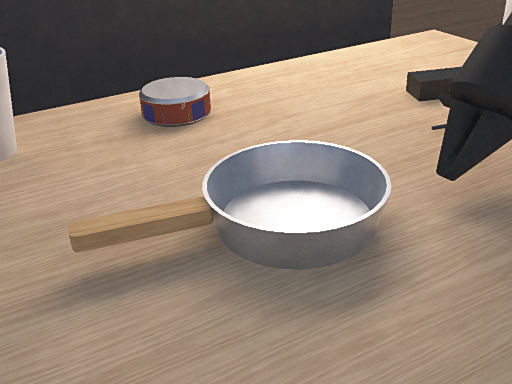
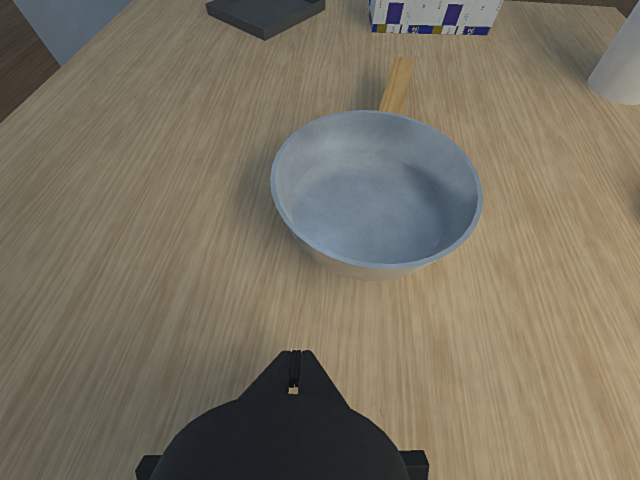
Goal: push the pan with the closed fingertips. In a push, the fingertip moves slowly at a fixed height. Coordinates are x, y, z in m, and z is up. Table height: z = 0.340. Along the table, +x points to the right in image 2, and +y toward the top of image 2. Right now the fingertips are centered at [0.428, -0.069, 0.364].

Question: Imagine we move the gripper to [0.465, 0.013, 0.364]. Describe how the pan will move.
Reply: It slides along with almost no turn.

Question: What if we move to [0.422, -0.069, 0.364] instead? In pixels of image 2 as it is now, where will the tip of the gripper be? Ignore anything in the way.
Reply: [284, 354]

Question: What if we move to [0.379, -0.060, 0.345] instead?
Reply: [221, 344]
